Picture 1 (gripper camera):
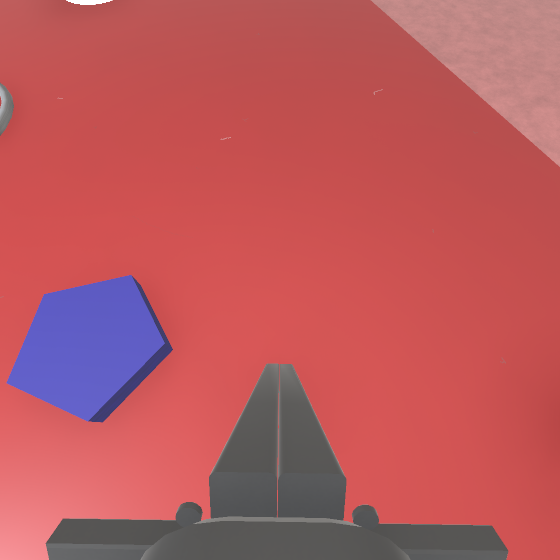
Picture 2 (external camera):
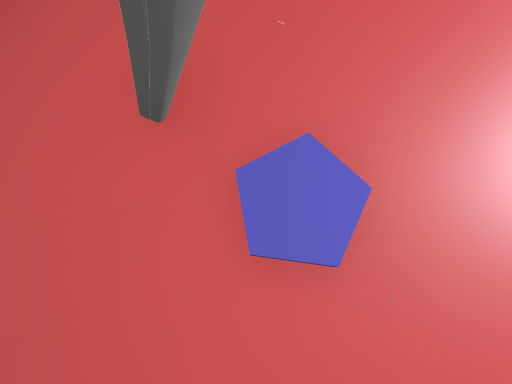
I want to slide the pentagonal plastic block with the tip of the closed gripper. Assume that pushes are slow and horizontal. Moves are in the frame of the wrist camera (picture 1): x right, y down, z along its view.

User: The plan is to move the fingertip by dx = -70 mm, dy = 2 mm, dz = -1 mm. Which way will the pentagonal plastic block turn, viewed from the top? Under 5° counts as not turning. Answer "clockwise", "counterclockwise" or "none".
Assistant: clockwise

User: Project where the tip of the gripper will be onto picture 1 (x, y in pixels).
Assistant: (123, 375)

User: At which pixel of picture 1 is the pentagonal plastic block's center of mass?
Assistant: (95, 342)

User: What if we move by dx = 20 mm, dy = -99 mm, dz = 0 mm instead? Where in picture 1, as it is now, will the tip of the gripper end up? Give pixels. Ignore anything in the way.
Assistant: (322, 152)
